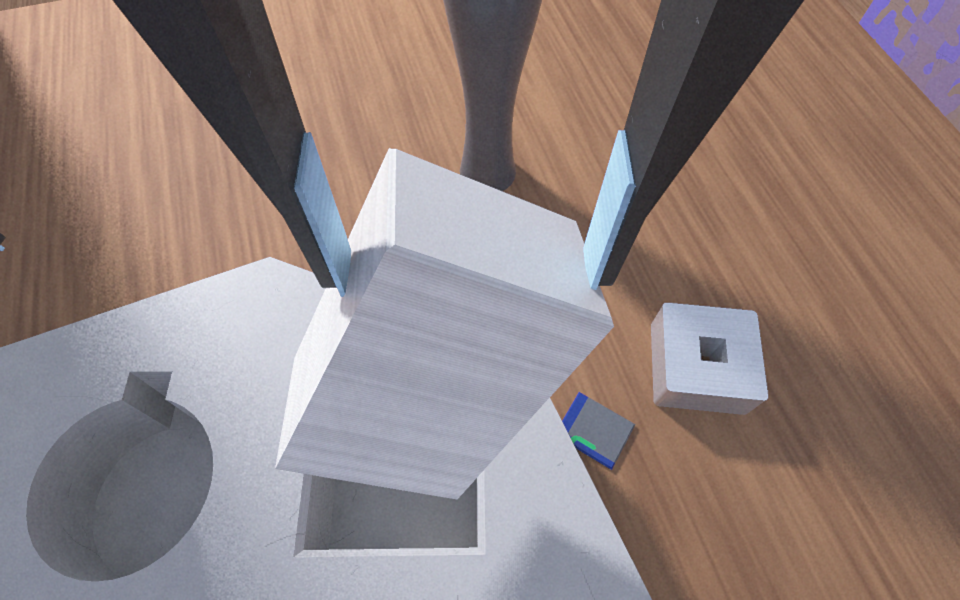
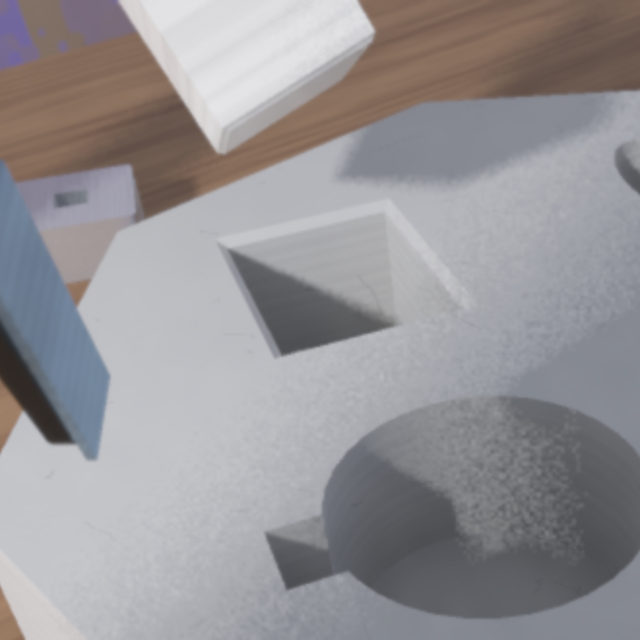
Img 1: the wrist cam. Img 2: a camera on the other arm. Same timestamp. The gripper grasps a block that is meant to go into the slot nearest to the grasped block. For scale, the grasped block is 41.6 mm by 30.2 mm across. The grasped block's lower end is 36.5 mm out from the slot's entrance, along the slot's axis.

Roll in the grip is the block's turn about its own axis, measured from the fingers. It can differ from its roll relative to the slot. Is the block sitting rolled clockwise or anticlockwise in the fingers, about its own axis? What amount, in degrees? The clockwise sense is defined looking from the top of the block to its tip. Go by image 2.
Anticlockwise, 5 degrees
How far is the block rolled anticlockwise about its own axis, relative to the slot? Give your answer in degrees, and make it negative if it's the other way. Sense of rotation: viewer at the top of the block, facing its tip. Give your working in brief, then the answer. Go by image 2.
Across its tip, its midline runs from [227, 143] to [355, 62]
Matched to the slot, that would run from [227, 143] to [355, 62]
So it's rolled about 0°
Answer: 0
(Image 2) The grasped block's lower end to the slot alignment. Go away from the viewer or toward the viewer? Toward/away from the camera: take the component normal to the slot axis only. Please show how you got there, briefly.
Image 2: tip at [291, 102], slot at [337, 269]
Image 1: tip at [372, 429], slot at [393, 479]
Let g be the gap along the axis, d the offset away from image 2's camera, and s the offset to the right in image 2
s ≈ -4.1 mm
In image 2 it looks 31.1 mm out along the axis: 0.88 g + 0.48 d = 31.1
In image 1 it looks 12.4 mm out along the axis: 0.23 g - 0.71 d - 0.67 s = 12.4
Solving: g = 36.3 mm, d = -1.8 mm
Answer: Away
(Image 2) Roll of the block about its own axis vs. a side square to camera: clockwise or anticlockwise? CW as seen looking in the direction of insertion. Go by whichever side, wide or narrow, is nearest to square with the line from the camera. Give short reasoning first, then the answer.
Across its tip, its midline runs from [227, 143] to [355, 62]
Square to the camera, that would run from [227, 144] to [356, 60]
So it's rolled about 8° anticlockwise
Answer: Anticlockwise
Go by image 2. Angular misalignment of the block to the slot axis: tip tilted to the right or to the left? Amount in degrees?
Right, 25 degrees
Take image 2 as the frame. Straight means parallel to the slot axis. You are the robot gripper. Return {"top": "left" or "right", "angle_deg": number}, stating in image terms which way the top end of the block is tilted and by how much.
{"top": "left", "angle_deg": 25}
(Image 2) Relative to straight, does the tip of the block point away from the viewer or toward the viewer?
toward
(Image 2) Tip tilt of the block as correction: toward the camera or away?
As correction, the tip should be tilted 25° away from the camera.
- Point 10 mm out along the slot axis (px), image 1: [389, 471]
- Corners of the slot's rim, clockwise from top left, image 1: [317, 417], [476, 415], [478, 546], [301, 549]
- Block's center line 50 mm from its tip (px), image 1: [466, 283]
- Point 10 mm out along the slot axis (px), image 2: [331, 226]
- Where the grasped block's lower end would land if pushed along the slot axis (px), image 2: [318, 276]
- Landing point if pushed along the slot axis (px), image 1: [391, 463]
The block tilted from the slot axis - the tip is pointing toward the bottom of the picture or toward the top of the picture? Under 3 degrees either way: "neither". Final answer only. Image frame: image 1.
Down
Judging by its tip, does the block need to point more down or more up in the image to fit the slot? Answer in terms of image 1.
up
